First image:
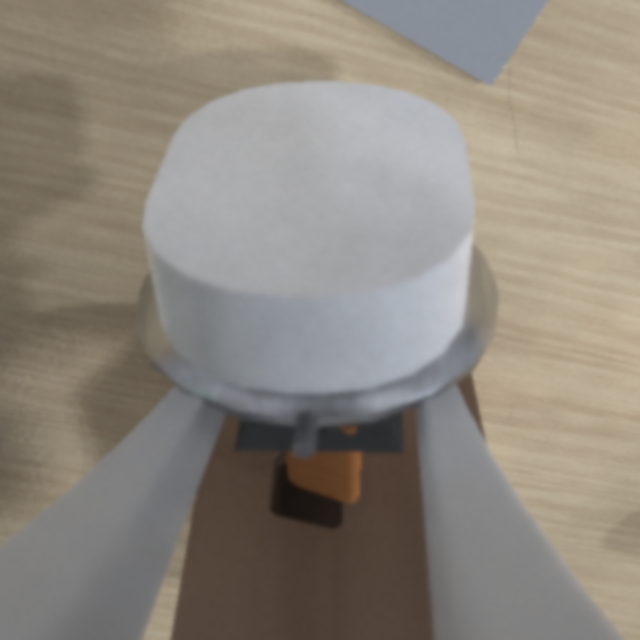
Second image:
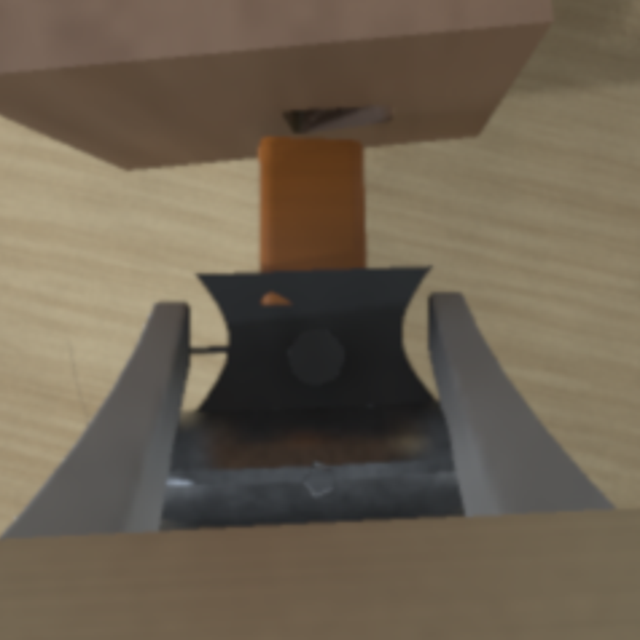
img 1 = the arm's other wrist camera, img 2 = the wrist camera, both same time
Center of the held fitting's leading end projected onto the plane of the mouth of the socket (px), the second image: (309, 124)
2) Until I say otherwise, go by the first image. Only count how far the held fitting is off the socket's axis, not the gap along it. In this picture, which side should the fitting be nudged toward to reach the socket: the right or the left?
It should be nudged toward the left.
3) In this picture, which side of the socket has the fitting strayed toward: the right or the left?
It has strayed toward the right.
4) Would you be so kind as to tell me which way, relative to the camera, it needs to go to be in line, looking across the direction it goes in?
Toward the camera
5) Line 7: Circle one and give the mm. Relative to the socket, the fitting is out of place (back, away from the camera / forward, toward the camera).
Back, away from the camera, 1.8 mm
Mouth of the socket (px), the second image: (340, 118)
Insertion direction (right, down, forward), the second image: [-0.10, -0.97, 0.20]
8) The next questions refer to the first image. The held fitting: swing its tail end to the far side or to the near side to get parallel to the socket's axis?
Far side
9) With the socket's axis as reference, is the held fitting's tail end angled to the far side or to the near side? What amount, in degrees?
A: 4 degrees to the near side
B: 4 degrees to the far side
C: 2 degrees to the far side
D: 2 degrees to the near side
A
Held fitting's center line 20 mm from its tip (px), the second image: (315, 342)
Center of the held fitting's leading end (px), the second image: (311, 151)
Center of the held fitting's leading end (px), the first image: (326, 450)
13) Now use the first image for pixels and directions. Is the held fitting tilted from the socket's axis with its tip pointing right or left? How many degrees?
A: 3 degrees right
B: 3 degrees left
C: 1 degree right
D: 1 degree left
B
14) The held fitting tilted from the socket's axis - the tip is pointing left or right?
Left
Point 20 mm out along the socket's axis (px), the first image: (291, 377)
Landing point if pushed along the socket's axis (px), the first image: (328, 463)
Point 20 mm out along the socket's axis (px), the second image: (357, 310)
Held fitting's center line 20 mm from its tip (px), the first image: (322, 354)
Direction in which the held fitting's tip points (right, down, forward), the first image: [-0.01, 0.77, 0.64]
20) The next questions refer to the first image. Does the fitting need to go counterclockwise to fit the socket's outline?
Yes
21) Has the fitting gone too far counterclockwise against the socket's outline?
No
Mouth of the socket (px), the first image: (306, 475)
